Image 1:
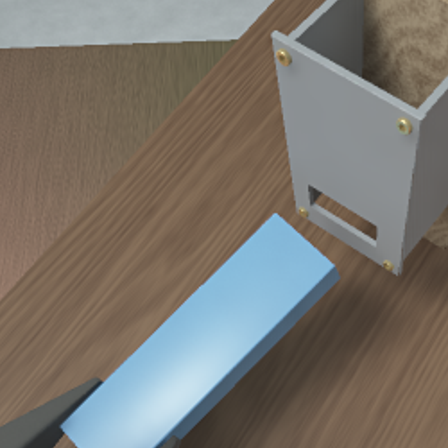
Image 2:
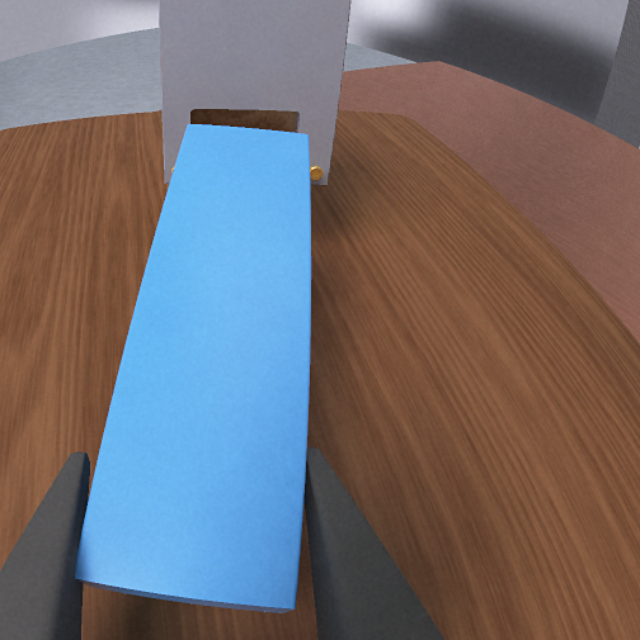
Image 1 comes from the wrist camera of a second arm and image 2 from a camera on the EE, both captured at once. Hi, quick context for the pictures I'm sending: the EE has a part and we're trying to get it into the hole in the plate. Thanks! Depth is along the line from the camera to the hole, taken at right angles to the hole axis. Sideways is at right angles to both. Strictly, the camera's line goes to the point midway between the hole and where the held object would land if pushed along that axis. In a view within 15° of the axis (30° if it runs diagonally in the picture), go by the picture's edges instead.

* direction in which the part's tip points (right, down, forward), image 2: [0.13, -0.85, 0.51]
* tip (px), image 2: (246, 148)
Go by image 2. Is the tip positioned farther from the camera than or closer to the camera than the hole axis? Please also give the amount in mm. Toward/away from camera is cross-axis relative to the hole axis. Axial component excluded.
closer, 3 mm
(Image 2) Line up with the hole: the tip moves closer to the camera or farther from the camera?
farther
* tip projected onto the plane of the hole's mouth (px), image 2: (240, 124)
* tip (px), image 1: (308, 245)
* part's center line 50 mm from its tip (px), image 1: (224, 329)
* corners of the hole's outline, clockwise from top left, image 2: (190, 109), (300, 111), (295, 153), (190, 152)
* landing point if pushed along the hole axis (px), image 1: (339, 210)
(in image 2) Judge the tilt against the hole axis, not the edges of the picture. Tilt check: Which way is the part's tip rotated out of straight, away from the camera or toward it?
The tip is rotated 9° toward the camera.
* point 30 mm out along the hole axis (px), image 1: (300, 263)
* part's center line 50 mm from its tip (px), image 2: (230, 268)
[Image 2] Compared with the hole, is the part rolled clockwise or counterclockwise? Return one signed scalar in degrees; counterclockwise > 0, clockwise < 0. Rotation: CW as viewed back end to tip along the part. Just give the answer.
0
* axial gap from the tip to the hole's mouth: 22 mm
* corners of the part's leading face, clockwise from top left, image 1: (275, 212), (335, 265), (340, 278), (284, 227)
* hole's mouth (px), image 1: (342, 216)
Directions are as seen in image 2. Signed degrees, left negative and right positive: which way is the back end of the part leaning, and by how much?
-12°
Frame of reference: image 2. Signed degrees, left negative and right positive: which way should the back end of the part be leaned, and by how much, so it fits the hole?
+12°
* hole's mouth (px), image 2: (244, 131)
